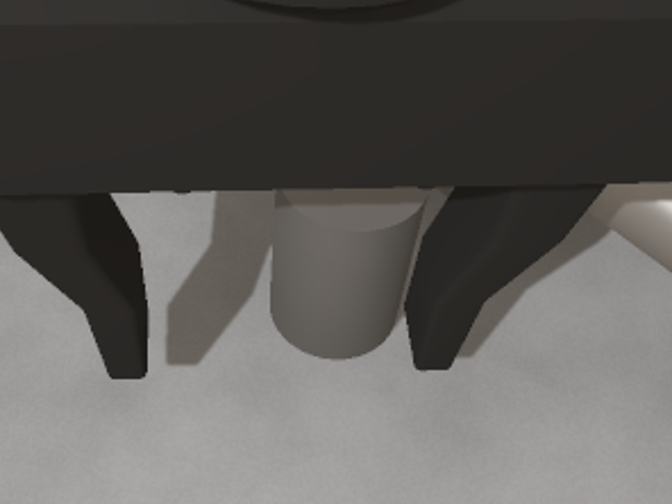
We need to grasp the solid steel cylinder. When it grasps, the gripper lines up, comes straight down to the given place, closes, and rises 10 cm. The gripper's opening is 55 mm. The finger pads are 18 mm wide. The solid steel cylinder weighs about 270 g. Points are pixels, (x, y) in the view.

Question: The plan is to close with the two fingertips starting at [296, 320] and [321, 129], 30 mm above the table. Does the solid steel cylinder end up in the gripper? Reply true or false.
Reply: true
